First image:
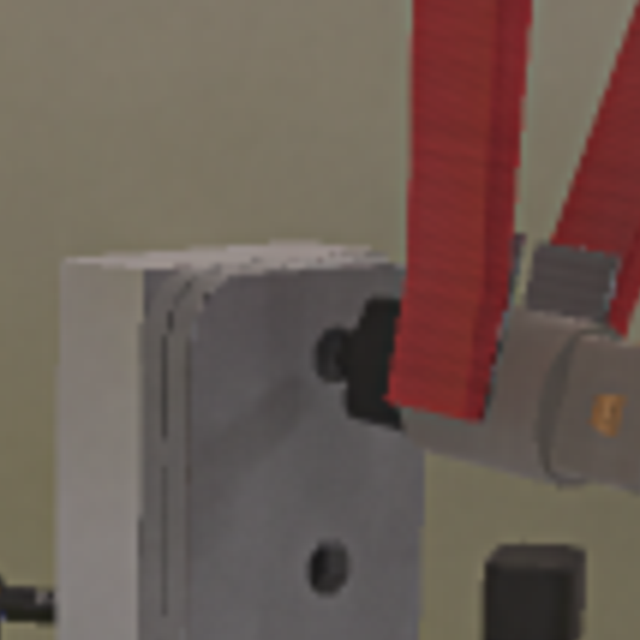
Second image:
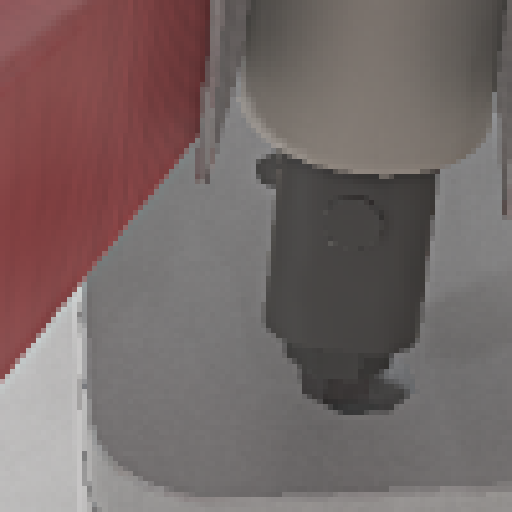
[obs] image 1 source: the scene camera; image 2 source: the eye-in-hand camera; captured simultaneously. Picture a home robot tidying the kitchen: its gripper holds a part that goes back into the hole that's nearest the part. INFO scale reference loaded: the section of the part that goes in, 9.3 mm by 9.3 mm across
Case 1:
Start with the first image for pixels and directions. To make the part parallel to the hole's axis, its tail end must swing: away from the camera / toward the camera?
away

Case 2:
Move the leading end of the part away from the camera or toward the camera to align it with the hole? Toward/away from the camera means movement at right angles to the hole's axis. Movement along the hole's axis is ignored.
toward
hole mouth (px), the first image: [334, 355]
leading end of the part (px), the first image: [355, 353]
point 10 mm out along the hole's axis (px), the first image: [375, 361]
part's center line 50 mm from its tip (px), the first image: [556, 400]
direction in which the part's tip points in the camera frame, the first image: [-0.59, -0.22, 0.78]
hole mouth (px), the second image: [356, 379]
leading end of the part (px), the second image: [338, 352]
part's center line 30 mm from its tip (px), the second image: [373, 32]
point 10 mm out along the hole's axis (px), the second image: [362, 280]
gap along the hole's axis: 3.2 mm
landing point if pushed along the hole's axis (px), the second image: [336, 383]
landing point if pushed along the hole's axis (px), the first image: [342, 351]

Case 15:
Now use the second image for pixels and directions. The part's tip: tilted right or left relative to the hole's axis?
left

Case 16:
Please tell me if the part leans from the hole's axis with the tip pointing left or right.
left
